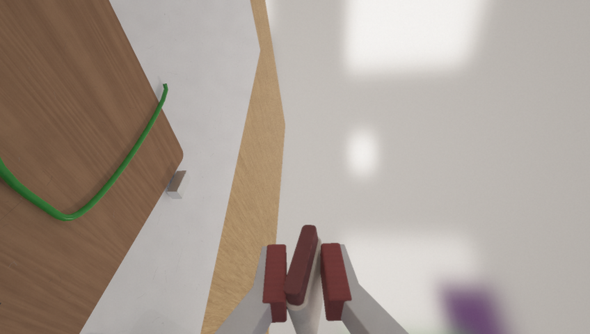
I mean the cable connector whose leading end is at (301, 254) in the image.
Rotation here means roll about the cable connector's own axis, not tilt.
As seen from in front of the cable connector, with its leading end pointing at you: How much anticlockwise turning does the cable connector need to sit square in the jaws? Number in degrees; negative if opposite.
17.0

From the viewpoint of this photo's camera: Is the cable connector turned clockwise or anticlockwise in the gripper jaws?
Clockwise

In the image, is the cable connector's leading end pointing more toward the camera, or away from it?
Toward

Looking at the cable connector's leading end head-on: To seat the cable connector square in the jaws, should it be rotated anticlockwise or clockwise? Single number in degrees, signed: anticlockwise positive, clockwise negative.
17.0

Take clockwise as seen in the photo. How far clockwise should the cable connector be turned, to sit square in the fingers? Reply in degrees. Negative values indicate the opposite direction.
-17.0
